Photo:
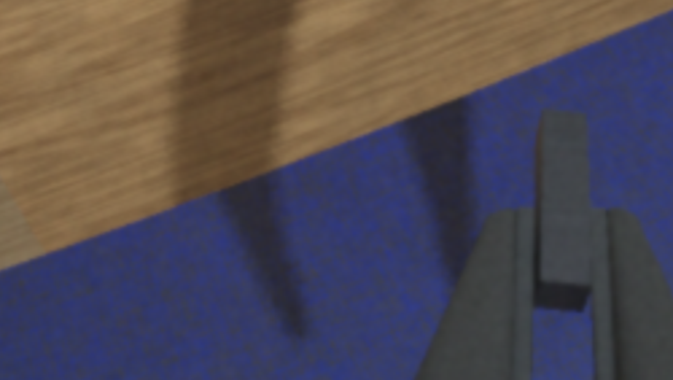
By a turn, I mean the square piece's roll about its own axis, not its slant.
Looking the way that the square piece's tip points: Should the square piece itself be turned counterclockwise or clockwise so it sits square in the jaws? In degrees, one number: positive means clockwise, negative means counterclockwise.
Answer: -9.8

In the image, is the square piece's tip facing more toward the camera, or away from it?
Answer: Away
